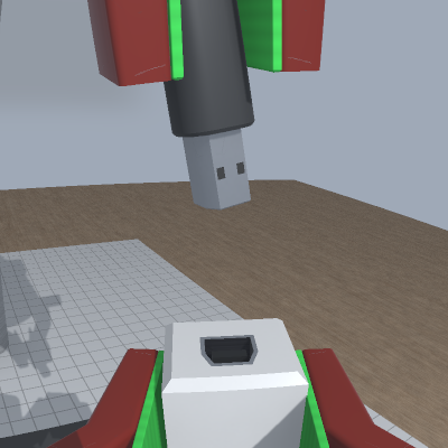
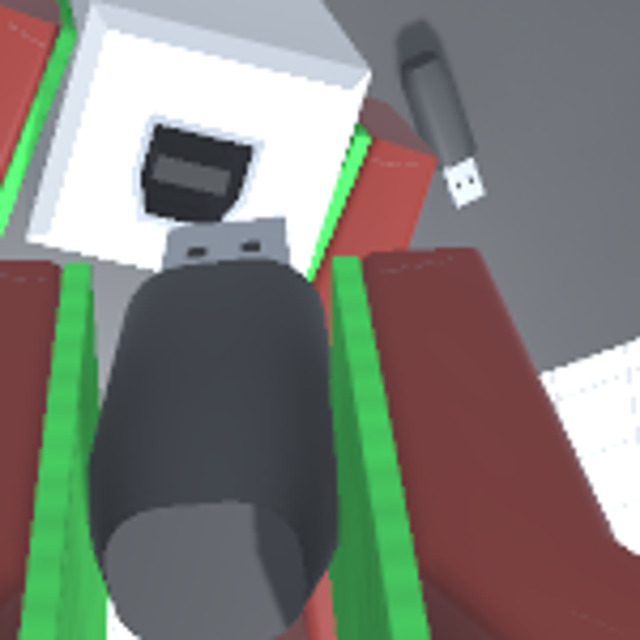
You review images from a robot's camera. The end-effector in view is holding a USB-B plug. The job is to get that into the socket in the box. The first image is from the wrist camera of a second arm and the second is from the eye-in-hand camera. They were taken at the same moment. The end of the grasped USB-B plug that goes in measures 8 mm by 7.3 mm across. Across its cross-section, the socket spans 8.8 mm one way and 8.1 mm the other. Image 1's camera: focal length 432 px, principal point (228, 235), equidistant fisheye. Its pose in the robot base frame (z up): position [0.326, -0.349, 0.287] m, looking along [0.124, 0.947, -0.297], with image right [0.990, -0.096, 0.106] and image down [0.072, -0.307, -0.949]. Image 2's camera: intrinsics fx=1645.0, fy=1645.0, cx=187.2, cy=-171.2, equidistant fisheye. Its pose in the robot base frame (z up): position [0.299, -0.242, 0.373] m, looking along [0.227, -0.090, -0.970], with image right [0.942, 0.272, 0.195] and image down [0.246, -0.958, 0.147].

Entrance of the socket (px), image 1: (229, 350)
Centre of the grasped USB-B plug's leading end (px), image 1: (225, 201)
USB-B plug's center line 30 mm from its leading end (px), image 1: (196, 18)
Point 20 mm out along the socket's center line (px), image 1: (230, 247)
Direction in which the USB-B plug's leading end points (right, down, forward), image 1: [0.15, 0.93, 0.34]
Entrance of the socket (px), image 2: (192, 178)
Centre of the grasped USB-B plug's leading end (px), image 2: (233, 269)
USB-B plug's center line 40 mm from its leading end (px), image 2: (205, 578)
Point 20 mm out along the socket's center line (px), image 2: (218, 270)
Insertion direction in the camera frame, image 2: [-0.09, -0.13, 0.99]
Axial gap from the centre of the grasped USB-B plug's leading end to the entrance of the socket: 26.9 mm
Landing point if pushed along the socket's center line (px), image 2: (195, 145)
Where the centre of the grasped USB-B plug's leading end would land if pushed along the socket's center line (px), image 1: (224, 341)
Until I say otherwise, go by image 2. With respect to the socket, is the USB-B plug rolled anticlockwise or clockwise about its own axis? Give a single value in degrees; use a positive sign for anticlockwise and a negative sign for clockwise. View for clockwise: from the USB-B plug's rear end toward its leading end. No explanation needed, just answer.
24
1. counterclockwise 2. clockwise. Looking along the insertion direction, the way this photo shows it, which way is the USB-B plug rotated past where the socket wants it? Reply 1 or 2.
1
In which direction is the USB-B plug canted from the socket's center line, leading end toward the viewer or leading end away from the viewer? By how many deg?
Away, 4°
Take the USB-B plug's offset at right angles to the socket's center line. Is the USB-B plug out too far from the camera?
No
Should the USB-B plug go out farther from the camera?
Yes
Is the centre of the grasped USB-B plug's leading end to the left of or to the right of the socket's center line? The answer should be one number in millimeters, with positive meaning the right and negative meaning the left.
1.0
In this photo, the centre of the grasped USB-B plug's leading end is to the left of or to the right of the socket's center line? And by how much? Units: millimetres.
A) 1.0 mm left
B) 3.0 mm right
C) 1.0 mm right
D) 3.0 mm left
C
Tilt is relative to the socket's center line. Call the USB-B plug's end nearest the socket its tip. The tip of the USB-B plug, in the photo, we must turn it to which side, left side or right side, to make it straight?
left
